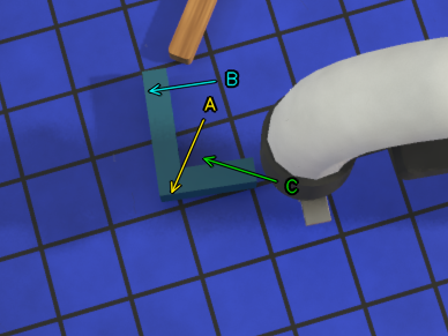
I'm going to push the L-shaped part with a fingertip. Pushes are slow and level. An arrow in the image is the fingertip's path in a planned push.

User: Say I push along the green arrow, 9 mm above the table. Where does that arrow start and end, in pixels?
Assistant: From (276, 181) to (204, 158)

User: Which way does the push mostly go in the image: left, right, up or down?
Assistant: left

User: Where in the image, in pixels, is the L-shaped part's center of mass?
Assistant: (183, 150)

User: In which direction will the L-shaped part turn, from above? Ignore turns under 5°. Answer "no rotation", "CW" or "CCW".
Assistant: no rotation
